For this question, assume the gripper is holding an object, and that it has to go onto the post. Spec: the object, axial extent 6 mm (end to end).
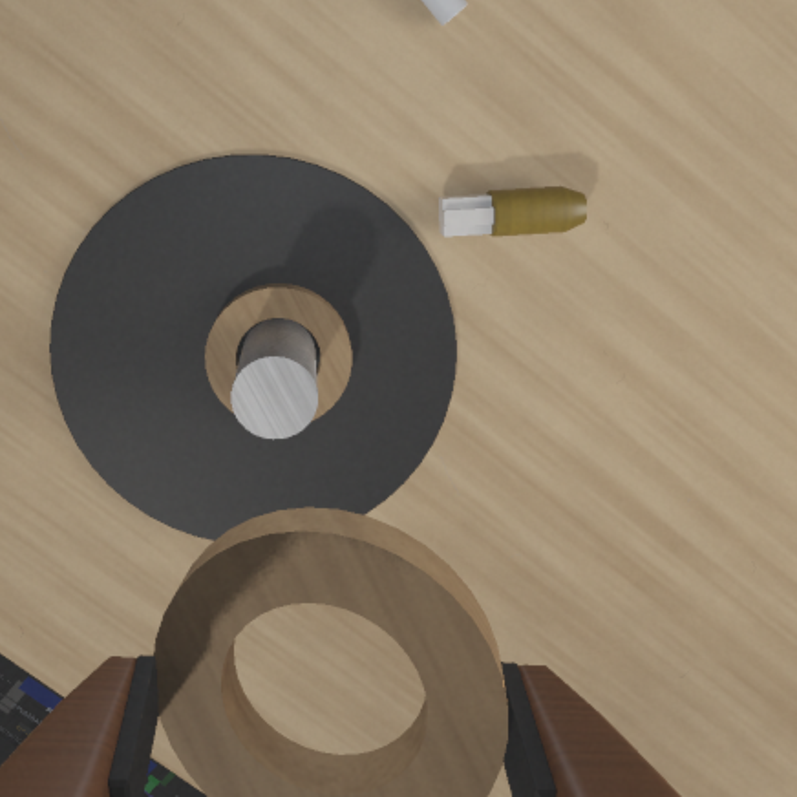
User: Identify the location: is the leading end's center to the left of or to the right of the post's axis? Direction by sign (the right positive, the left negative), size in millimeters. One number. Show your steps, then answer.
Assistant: Leading end at [328, 665], post at [274, 398]
Gap along the axis ≈ 94.0 mm
Pushed straight on, it lands at [314, 403]
Its miss has a component of 40.2 px to the right
Scale that way ≈ 3.65 px/mm
Offset = 40.2 / 3.65 = 11.0 mm
Answer: 11.0
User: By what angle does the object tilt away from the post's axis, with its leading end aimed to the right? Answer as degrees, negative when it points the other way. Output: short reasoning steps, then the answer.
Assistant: Leading end at [328, 665]
10 mm back along its center line: [317, 721]
If it were straight, that would be at [331, 726]
The difference has a component of 14.2 px to the left
At about 7.92 px/mm, that's 14.2 / 7.92 = 1.8 mm
Its back end leans asin(1.8 / 10) = 10° that way, so its leading end points to the right
Answer: 10
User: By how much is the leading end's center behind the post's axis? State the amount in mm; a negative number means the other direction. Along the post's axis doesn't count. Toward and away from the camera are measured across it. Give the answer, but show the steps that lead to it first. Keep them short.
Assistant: Leading end at [328, 665], post at [274, 398]
Gap along the axis ≈ 94.0 mm
Pushed straight on, it lands at [314, 403]
Its miss has a component of 4.4 px away from the viewer
Scale that way ≈ 3.46 px/mm
Offset = 4.4 / 3.46 = 1.3 mm
Answer: 1.3
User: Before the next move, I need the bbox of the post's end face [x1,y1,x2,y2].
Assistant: [231, 356, 318, 439]
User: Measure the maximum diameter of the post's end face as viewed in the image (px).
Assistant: 87
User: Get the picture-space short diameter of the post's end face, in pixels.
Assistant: 82
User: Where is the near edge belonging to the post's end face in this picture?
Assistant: [275, 356]
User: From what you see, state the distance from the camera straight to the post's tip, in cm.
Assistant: 19.4 cm
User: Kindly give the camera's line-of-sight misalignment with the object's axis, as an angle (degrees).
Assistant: 39
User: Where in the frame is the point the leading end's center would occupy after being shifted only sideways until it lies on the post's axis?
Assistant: [249, 655]
